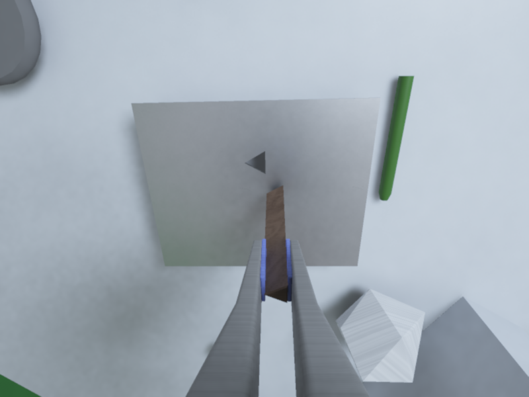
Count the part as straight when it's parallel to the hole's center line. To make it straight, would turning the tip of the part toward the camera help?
No
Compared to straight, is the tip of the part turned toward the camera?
Yes
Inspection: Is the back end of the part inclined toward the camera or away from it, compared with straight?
The back end is inclined 11° away from the camera.
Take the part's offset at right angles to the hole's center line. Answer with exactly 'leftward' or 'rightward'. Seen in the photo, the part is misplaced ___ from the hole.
rightward
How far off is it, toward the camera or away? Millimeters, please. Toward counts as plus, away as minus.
-16 mm
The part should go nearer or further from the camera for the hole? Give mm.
Nearer, 16 mm.
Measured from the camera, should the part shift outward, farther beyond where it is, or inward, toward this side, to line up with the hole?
Inward
